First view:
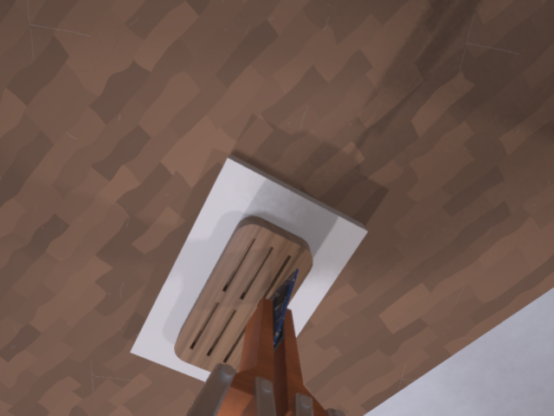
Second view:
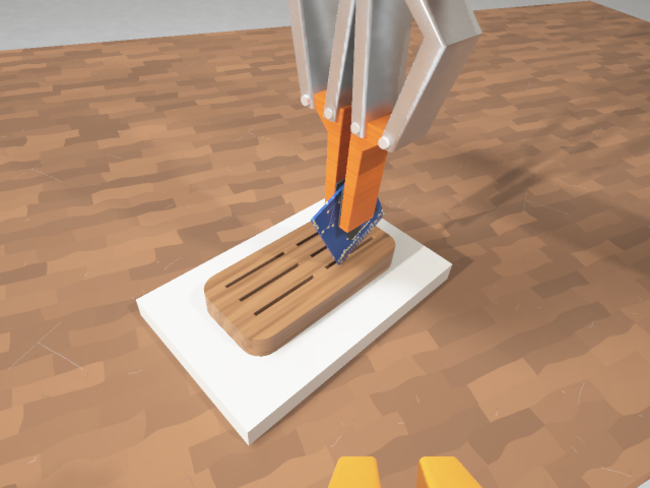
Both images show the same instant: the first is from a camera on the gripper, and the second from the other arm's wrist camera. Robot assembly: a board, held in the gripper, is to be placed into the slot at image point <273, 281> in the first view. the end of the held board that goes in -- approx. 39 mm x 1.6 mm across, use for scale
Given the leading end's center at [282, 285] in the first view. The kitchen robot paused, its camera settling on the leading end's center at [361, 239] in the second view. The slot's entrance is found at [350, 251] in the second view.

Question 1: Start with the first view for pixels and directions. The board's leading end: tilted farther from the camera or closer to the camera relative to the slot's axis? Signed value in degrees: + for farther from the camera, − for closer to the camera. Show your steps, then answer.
Leading end at [282, 285]
10 mm back along its center line: [277, 299]
If it were straight, that would be at [282, 295]
The difference has a component of 5.0 px farther from the camera
At about 1.57 px/mm, that's 5.0 / 1.57 = 3.2 mm
Its rear end leans asin(3.2 / 10) = 19° that way, so its leading end points closer to the camera
Final answer: -19
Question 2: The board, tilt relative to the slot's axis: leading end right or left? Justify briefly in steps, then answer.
Leading end at [282, 285]
10 mm back along its center line: [277, 299]
If it were straight, that would be at [282, 295]
The difference has a component of 5.7 px left
At about 1.82 px/mm, that's 5.7 / 1.82 = 3.1 mm
Its rear end leans asin(3.1 / 10) = 18° that way, so its leading end points right
Final answer: Right
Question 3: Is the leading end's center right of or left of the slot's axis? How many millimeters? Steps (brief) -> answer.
Leading end at [282, 285], slot at [273, 281]
Gap along the axis ≈ 8.6 mm
Pushed straight in, it lands at [281, 278]
Its miss has a component of 8.1 px right
Scale that way ≈ 1.67 px/mm
Offset = 8.1 / 1.67 = 4.9 mm
Final answer: Right, 4.9 mm
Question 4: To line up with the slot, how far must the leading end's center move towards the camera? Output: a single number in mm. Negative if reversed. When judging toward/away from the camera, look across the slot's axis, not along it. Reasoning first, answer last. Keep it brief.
The first view: leading end at [282, 285], slot at [273, 281]
The second view: leading end at [361, 239], slot at [350, 251]
Let g be the gap along the axis, d the offset away from the first view's camera, and s the offset to the right in the first view
s ≈ 4.9 mm
In the first view it looks 2.3 mm out along the axis: 0.52 g + 0.86 d - 0.02 s = 2.3
In the second view it looks 7.5 mm out along the axis: 0.73 g - 0.68 d - 0.08 s = 7.5
Solving: g = 8.6 mm, d = -2.4 mm
Final answer: -2.4
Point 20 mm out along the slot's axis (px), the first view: [274, 301]
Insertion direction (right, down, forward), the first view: [-0.02, -0.32, 0.95]
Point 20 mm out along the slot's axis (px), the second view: [354, 224]
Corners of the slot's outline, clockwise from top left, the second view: [324, 266], [372, 235], [374, 237], [327, 268]
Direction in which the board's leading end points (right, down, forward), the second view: [0.32, 0.52, 0.79]
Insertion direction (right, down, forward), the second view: [-0.07, 0.73, 0.68]
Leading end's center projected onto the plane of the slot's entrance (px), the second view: [359, 250]
